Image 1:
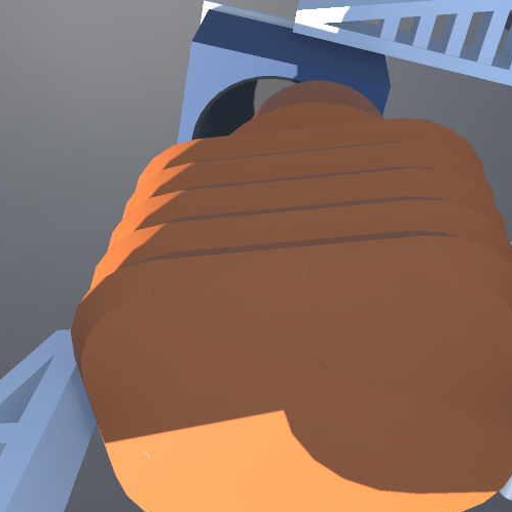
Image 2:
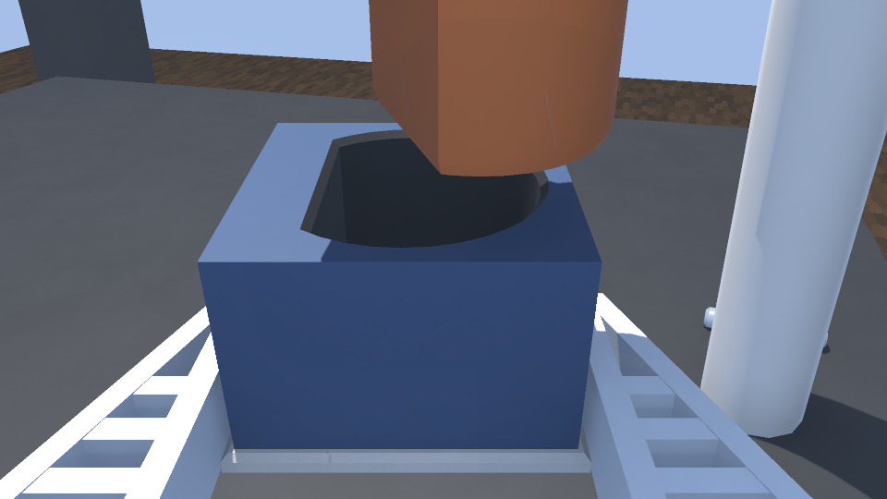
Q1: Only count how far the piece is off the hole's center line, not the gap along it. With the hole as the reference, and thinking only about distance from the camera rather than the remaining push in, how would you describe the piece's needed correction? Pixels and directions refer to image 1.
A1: Further from the camera
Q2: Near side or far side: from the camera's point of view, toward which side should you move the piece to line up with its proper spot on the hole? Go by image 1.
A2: Far side
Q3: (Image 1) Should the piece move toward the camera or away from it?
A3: away
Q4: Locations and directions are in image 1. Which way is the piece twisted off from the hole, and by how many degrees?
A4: Counterclockwise, 19°
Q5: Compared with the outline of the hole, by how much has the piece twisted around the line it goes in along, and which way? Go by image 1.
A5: Anticlockwise, 19°.
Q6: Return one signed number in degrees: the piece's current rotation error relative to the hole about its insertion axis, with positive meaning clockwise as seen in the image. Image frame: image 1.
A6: -19
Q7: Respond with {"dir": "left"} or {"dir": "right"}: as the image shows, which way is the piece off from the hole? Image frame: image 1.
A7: {"dir": "right"}
